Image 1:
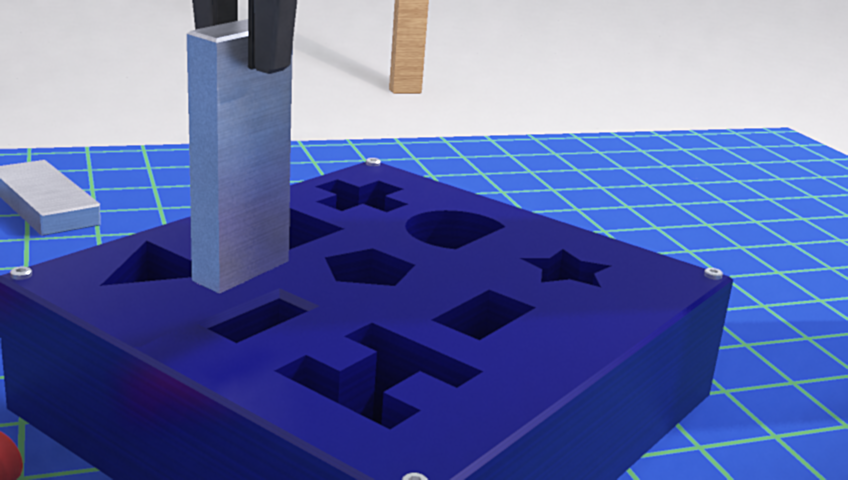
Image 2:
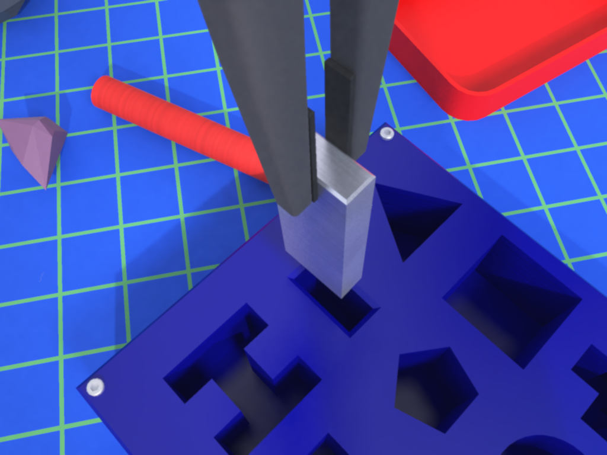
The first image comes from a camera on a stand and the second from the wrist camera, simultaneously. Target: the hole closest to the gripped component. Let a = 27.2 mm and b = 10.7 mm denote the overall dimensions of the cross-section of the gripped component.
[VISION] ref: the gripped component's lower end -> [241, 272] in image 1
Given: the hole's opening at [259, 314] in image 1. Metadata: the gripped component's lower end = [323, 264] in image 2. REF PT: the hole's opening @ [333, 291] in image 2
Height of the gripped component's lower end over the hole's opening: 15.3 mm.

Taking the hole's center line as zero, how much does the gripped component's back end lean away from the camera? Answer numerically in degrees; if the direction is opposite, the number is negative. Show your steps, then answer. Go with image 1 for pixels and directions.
Tip at [241, 272]
50 mm back along its center line: [241, 103]
If it were straight, that would be at [243, 101]
The difference has a component of 2.4 px closer to the camera
At about 1.02 px/mm, that's 2.4 / 1.02 = 2.4 mm
Its back end leans asin(2.4 / 50) = 3° that way, so its tip points farther from the camera
Final answer: -3
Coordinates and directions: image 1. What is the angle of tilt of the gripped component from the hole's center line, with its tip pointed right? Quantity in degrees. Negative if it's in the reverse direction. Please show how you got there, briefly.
Tip at [241, 272]
50 mm back along its center line: [241, 103]
If it were straight, that would be at [243, 101]
The difference has a component of 1.5 px left
At about 3.85 px/mm, that's 1.5 / 3.85 = 0.4 mm
Its back end leans asin(0.4 / 50) = 0° that way
Final answer: 0
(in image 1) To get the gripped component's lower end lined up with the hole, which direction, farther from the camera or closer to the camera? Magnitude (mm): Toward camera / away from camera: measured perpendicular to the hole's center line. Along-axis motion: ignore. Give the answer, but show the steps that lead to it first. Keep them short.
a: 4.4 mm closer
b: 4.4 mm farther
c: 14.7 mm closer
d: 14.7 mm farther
Image 1: tip at [241, 272], hole at [259, 314]
Image 2: tip at [323, 264], hole at [333, 291]
Let g be the gap along the axis, d the offset away from image 1's camera, and s the offset to the right in image 1
s ≈ -5.1 mm
In image 1 it looks 11.7 mm out along the axis: 0.89 g + 0.45 d = 11.7
In image 2 it looks -5.3 mm across the axis (right is positive): 0.98 d + 0.19 s = -5.3
Solving: g = 15.4 mm, d = -4.4 mm
Final answer: b
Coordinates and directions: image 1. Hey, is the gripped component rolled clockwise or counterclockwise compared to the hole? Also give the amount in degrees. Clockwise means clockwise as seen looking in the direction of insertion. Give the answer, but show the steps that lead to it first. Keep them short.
Across its tip, its midline runs from [207, 288] to [273, 258]
Matched to the hole, that would run from [206, 287] to [274, 258]
So it's rolled about 2° counterclockwise
Final answer: Counterclockwise, 2°
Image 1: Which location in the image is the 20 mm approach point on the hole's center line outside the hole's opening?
[260, 251]
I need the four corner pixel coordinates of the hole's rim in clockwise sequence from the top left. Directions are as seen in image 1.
[205, 322], [279, 292], [310, 305], [236, 338]
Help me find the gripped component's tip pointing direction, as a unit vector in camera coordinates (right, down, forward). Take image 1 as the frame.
[-0.07, 0.90, 0.43]
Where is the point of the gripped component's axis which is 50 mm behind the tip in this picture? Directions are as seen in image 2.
[321, 197]
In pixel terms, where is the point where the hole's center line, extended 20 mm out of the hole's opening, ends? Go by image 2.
[336, 273]
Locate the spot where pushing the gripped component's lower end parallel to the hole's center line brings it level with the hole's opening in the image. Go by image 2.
[321, 279]
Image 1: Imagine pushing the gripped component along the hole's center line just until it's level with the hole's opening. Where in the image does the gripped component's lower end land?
[241, 321]
